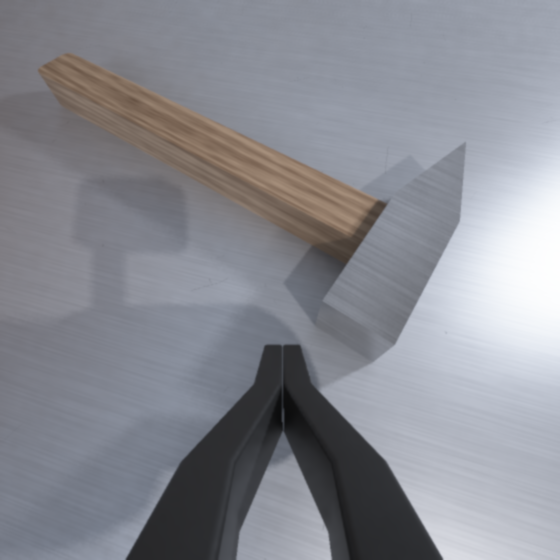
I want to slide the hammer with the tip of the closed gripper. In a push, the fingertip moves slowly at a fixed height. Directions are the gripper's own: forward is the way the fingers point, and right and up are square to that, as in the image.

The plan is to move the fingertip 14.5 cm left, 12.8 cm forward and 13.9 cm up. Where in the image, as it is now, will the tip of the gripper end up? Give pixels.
[63, 79]

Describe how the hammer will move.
It slides along with almost no turn.
